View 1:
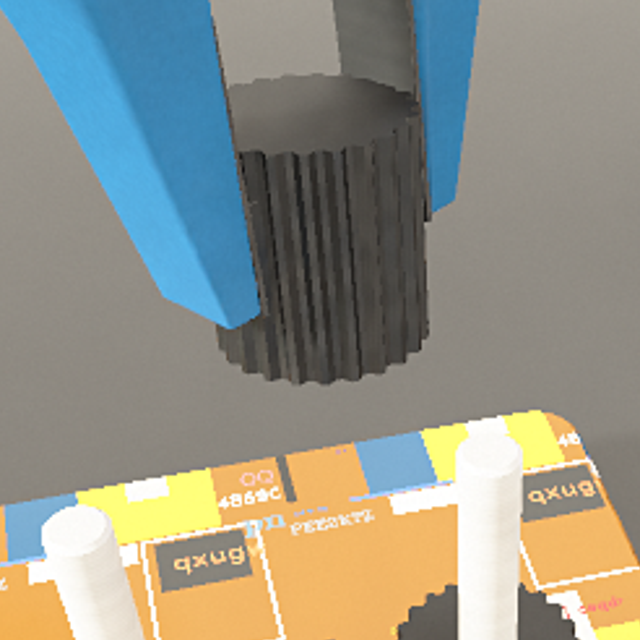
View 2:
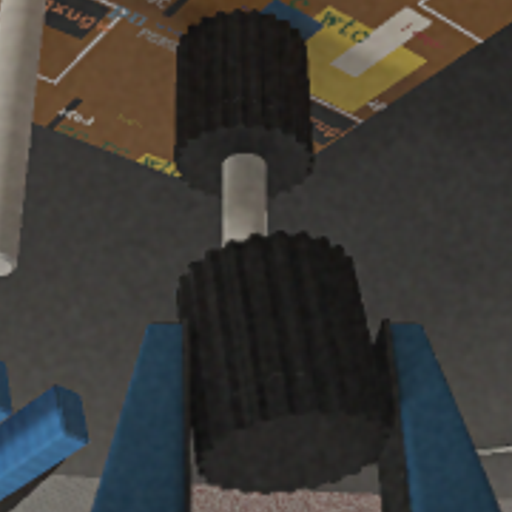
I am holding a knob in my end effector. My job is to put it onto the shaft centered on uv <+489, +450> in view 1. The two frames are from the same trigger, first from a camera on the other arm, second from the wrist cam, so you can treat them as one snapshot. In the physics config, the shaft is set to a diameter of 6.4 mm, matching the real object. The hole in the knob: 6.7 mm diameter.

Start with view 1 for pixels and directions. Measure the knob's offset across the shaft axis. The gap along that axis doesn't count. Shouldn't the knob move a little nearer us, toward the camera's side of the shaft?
Yes
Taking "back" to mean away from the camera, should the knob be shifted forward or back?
forward
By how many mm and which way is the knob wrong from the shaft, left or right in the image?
15.7 mm left
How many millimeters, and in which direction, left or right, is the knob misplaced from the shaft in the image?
15.7 mm, left
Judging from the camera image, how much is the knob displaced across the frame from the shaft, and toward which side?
15.7 mm toward the left
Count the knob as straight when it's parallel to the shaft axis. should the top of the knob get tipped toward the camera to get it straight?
yes
